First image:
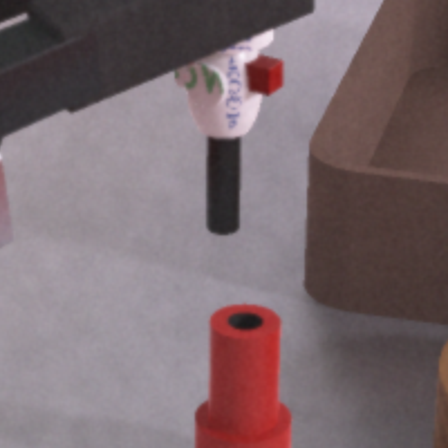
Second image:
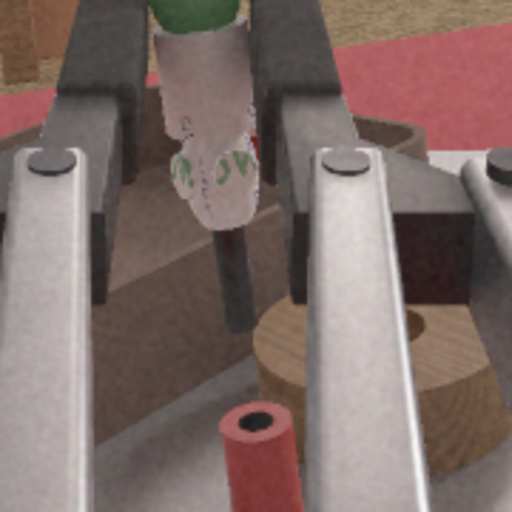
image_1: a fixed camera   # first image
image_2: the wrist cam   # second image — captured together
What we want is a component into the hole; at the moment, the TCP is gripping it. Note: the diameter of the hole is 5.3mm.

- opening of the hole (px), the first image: x=245, y=321
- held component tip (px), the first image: x=223, y=227
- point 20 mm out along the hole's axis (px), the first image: x=248, y=194
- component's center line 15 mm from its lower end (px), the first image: x=223, y=127
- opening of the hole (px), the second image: x=255, y=421
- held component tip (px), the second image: x=242, y=325
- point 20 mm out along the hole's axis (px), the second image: x=238, y=283
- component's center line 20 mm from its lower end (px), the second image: x=221, y=183
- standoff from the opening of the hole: 15.8 mm
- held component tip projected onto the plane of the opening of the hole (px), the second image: x=256, y=437
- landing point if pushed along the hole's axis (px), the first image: x=221, y=328
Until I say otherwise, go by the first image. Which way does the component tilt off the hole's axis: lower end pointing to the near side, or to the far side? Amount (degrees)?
near side, 1°
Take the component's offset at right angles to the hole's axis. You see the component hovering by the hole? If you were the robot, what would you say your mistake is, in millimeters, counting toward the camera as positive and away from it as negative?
+2.2 mm
